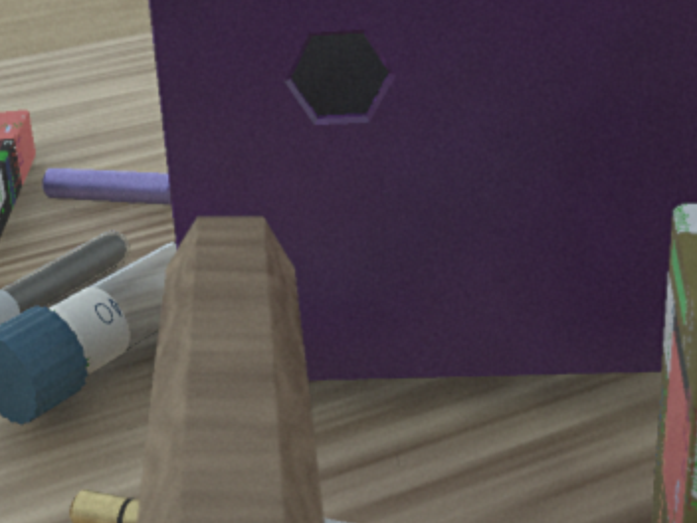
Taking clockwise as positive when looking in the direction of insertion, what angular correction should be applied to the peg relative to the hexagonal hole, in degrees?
-5°
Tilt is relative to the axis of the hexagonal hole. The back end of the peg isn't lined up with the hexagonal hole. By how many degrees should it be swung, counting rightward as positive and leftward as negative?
-5°
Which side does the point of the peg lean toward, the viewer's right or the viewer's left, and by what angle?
The viewer's left, 5°
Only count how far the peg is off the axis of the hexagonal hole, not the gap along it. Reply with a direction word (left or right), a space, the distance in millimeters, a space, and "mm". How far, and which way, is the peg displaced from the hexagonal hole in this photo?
left 12.4 mm
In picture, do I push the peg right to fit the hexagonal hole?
Yes
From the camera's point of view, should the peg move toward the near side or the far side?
Toward the near side.
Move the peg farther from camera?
No
